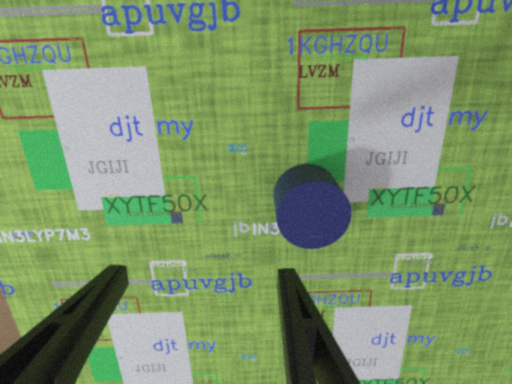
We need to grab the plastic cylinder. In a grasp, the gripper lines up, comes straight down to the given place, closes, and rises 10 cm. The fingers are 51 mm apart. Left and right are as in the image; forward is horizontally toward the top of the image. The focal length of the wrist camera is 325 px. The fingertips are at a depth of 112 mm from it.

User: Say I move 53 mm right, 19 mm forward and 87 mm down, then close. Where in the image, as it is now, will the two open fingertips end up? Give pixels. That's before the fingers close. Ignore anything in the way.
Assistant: [271, 153] and [360, 156]

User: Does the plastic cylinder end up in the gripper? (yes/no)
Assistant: no

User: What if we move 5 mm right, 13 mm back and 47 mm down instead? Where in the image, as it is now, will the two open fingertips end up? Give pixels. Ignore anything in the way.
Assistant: [176, 236] and [279, 239]
